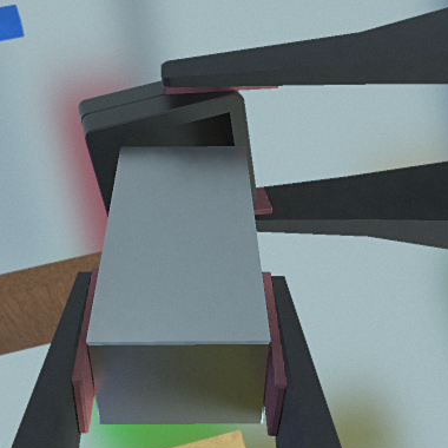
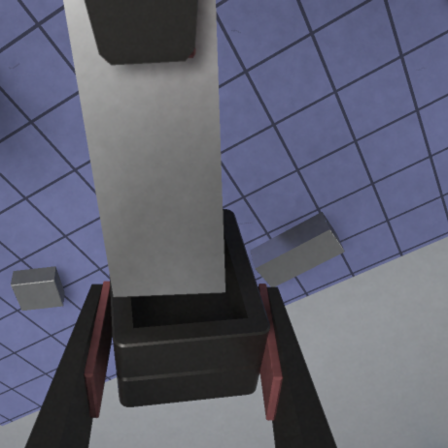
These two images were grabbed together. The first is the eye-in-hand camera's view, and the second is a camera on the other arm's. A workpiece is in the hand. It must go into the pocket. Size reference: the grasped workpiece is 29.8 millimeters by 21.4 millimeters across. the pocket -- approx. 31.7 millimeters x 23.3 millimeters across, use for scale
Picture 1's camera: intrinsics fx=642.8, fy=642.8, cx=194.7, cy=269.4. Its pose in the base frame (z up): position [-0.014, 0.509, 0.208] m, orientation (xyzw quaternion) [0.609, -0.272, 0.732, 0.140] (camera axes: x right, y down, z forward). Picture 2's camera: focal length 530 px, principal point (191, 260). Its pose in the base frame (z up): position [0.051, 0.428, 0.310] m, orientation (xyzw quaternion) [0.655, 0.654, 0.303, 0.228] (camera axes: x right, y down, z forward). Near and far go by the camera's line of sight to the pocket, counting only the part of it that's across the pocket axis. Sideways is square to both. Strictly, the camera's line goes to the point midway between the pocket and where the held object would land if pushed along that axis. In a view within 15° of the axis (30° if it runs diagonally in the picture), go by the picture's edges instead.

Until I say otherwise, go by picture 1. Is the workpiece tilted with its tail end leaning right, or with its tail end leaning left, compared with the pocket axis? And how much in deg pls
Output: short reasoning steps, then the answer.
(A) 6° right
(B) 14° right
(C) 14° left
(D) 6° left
Tip at (183, 184)
50 mm back along its center line: (180, 323)
If it were straight, that would be at (239, 298)
The difference has a component of 63.8 px left
At about 5.3 px/mm, that's 63.8 / 5.3 = 12.0 mm
Its tail end leans asin(12.0 / 50) = 14° that way, so its tip points right
=> C

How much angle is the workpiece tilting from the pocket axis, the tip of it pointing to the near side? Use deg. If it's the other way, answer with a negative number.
1

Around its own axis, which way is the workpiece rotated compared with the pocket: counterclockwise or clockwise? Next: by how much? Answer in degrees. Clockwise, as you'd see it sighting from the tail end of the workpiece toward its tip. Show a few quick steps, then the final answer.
Across its tip, its midline runs from (124, 184) to (243, 183)
Matched to the pocket, that would run from (125, 192) to (243, 175)
So it's rolled about 9° clockwise
=> clockwise, 9°

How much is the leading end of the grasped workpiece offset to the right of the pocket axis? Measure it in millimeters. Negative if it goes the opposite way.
0.2

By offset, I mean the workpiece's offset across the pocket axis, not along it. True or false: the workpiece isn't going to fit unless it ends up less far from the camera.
True

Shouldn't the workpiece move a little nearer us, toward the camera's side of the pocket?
Yes

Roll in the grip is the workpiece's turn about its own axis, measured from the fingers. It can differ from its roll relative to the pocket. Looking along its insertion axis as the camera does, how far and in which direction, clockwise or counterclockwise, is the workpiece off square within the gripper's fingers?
It's 2° counterclockwise off square in the fingers.

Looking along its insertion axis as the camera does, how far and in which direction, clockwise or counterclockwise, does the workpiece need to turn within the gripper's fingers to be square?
It needs to turn 2° clockwise in the fingers.
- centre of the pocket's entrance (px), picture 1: (176, 170)
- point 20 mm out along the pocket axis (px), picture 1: (193, 206)
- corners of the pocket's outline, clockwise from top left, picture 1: (104, 144), (229, 112), (241, 194), (126, 225)
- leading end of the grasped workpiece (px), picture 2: (172, 255)
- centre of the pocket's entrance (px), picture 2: (181, 267)
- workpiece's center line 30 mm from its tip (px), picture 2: (160, 117)
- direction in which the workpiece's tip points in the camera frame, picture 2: [0.06, 0.85, 0.52]
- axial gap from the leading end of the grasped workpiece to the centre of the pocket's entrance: 4.4 mm
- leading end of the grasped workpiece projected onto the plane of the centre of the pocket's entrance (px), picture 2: (172, 270)
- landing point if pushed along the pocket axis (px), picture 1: (180, 176)
